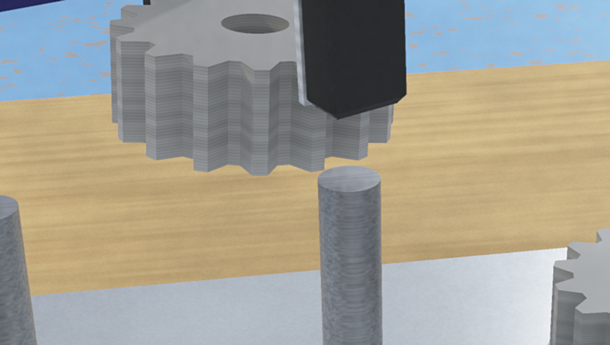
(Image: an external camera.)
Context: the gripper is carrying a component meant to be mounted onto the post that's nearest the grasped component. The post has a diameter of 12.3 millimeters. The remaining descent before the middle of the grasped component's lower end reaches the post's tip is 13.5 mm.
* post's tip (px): [349, 178]
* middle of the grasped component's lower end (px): [253, 120]
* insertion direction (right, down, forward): [0.03, 0.91, 0.41]
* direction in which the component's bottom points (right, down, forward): [-0.03, 0.92, 0.39]
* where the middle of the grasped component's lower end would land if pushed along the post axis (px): [256, 185]
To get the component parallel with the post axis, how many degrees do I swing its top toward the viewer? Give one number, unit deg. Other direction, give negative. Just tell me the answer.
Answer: 1
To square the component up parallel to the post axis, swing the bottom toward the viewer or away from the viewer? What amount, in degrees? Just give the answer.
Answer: away, 1 degree
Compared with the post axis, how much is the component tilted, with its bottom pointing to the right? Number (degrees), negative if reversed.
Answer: -4
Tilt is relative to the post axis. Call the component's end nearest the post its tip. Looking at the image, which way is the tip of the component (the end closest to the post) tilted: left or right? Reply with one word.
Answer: left
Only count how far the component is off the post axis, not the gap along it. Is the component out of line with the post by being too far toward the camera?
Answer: Yes
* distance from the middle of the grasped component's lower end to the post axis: 18 mm
